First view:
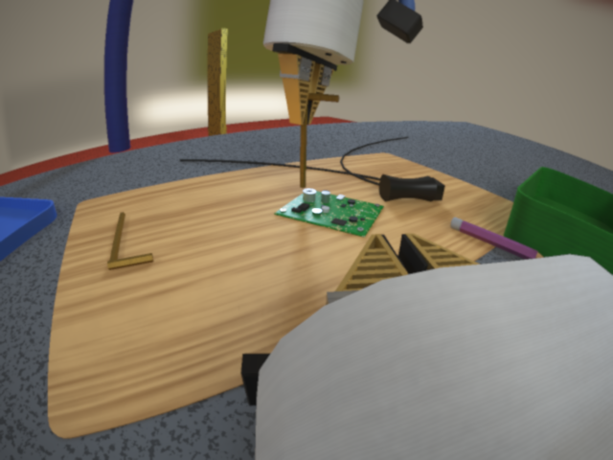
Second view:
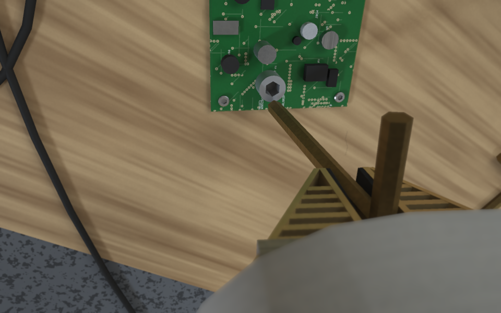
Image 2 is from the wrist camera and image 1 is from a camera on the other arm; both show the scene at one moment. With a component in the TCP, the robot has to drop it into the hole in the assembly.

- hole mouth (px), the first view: [309, 191]
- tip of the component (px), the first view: [302, 187]
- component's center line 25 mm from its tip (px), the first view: [303, 160]
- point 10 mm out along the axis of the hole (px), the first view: [310, 180]
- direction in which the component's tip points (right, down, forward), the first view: [-0.03, 0.85, 0.52]
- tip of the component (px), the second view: [273, 106]
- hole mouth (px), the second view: [272, 89]
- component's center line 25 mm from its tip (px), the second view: [295, 130]
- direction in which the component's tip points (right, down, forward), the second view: [-0.26, -0.47, 0.84]
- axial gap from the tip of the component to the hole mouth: 2.6 mm
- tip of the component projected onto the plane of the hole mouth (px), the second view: [272, 104]
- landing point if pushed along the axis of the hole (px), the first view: [302, 189]
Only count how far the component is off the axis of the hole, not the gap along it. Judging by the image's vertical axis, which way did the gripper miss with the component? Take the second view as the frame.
Down
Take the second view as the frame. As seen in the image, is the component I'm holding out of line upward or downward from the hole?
downward
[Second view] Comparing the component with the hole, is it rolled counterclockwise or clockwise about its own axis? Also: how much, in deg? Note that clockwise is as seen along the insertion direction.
5.8° counterclockwise
